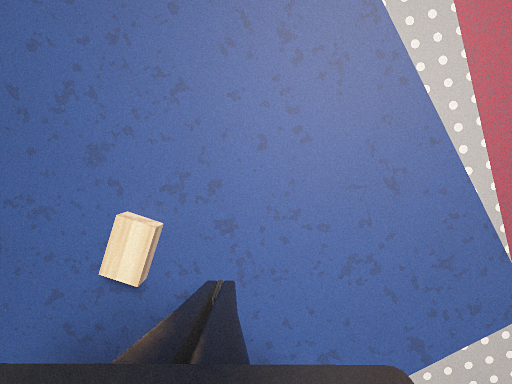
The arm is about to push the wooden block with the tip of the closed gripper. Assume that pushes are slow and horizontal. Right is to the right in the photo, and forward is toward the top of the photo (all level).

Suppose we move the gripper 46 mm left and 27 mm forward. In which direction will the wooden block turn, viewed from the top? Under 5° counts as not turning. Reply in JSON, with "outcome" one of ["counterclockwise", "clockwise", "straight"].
{"outcome": "counterclockwise"}
